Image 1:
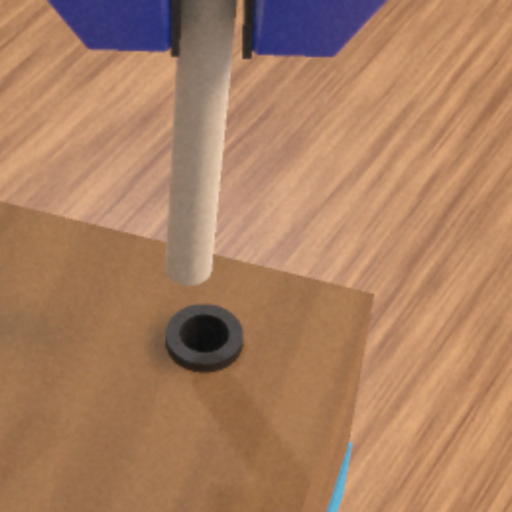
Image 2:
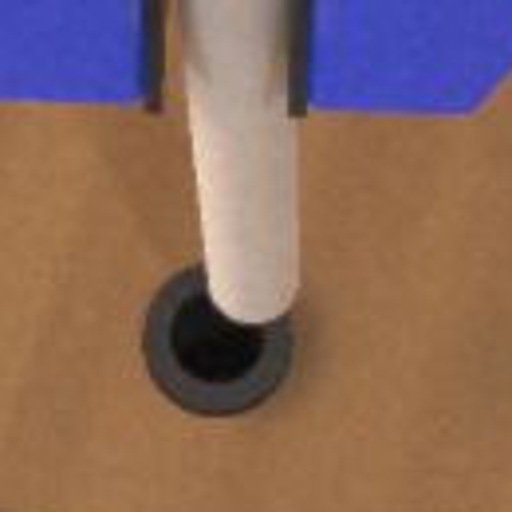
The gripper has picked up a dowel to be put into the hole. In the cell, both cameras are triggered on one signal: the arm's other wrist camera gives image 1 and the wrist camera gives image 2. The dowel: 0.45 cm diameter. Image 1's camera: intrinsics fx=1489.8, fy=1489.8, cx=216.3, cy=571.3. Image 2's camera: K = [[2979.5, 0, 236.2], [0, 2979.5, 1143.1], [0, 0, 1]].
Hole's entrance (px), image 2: (217, 335)
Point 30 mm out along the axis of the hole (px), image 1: (210, 102)
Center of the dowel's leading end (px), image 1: (188, 267)
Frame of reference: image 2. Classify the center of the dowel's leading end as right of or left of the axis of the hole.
Right
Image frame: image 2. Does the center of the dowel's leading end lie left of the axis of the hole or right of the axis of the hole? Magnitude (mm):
1.7 mm right
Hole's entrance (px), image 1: (204, 333)
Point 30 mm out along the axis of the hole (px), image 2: (222, 131)
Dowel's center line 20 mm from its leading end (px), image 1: (200, 109)
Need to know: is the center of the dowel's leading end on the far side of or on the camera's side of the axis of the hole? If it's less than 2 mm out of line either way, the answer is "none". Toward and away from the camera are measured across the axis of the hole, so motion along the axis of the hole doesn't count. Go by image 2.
none
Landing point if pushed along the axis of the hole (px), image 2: (250, 335)
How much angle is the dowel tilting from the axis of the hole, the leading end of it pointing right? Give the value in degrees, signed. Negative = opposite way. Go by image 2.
2
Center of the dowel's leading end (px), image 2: (254, 278)
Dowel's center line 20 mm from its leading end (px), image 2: (243, 122)
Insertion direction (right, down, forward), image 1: [-0.03, 0.52, 0.86]
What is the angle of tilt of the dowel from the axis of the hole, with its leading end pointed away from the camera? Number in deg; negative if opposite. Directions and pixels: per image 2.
-1
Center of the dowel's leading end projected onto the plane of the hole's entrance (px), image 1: (187, 333)
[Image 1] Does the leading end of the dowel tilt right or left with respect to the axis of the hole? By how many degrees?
2 deg left
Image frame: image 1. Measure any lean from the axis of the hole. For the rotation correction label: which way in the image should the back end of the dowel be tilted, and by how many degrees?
Left, 2°
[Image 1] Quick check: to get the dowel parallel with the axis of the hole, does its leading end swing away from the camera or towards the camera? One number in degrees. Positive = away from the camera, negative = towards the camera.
-1
